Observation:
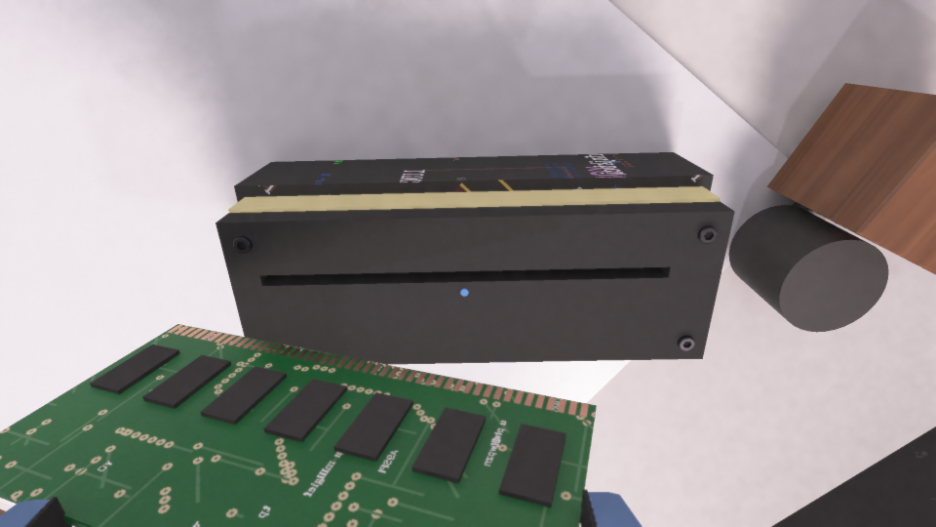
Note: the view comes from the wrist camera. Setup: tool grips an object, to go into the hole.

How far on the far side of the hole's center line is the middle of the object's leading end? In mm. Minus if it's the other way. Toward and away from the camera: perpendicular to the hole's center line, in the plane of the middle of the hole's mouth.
13.6
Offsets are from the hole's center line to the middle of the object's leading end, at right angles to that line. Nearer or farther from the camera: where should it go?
nearer
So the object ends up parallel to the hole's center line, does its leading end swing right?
No
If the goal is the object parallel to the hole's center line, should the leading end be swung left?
Yes
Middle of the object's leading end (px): (358, 361)
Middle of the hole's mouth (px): (464, 276)
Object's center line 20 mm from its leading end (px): (301, 424)
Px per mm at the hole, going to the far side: 3.7
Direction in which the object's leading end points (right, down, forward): [0.32, -0.40, 0.86]
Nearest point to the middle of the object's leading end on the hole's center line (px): (463, 324)
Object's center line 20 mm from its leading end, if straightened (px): (335, 429)
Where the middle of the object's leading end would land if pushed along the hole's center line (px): (375, 309)
